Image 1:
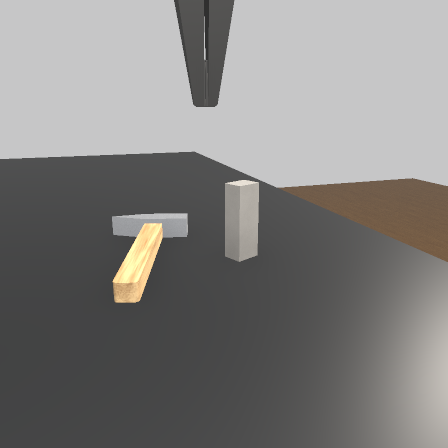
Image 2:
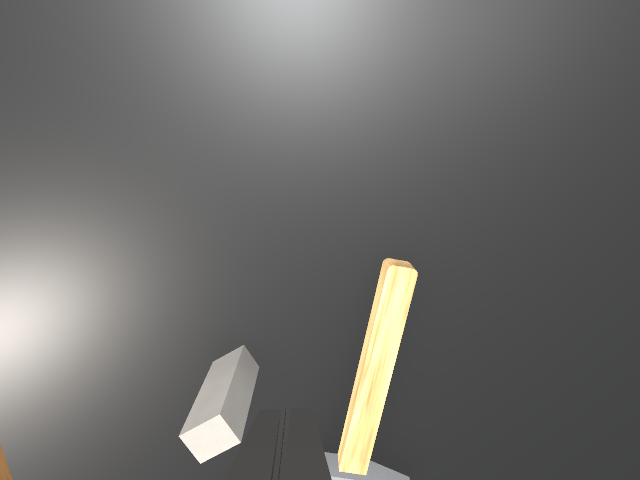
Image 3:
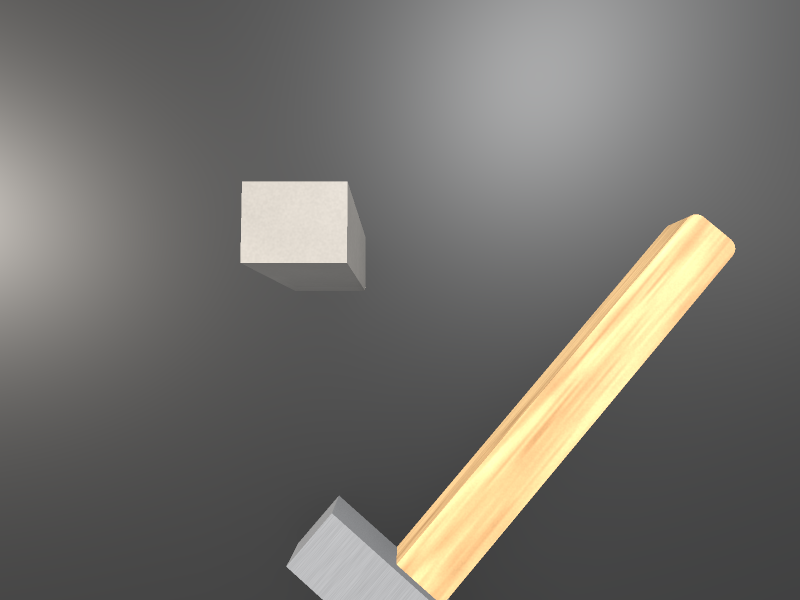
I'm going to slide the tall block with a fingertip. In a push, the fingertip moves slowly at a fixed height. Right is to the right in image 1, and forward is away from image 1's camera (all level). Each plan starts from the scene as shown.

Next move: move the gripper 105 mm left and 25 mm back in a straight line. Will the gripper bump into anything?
No

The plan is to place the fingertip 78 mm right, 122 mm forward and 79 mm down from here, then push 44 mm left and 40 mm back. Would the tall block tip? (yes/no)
yes

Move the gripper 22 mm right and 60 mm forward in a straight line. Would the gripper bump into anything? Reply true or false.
false
